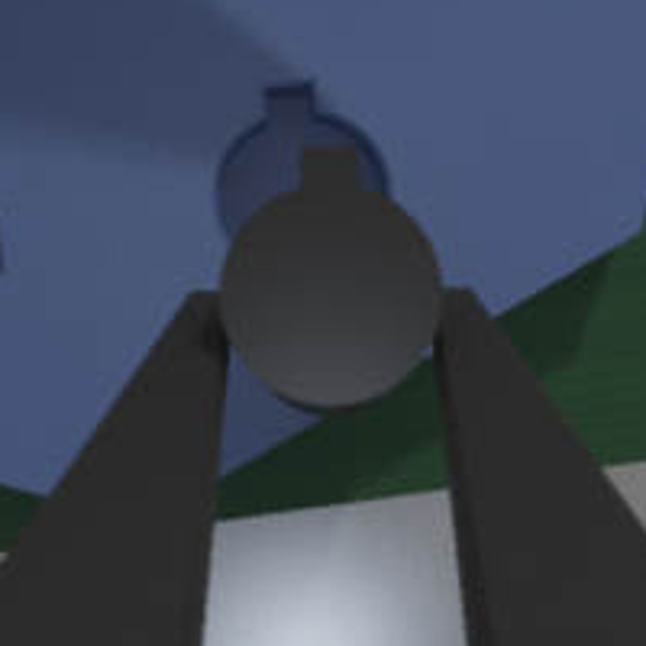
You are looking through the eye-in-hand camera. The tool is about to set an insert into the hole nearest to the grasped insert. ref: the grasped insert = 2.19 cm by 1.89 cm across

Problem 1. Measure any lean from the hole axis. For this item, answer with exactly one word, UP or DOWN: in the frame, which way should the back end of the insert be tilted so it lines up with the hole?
DOWN
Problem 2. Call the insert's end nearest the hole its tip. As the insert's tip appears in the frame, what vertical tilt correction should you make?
Tip tilted up
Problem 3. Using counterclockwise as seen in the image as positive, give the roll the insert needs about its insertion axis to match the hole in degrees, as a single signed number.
7.0
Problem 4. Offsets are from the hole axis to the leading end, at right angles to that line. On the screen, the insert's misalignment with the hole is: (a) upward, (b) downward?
(b) downward
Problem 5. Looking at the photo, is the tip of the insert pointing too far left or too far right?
It's pointing too far right.
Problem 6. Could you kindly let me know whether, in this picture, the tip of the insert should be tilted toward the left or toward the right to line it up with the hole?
The tip should be tilted toward the left.
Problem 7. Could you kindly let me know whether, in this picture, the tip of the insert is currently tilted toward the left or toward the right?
The tip is tilted toward the right.
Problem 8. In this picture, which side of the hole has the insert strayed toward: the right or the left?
It has strayed toward the right.
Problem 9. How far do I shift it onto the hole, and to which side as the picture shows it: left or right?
3.1 mm to the left
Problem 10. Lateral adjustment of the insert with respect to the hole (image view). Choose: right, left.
Left
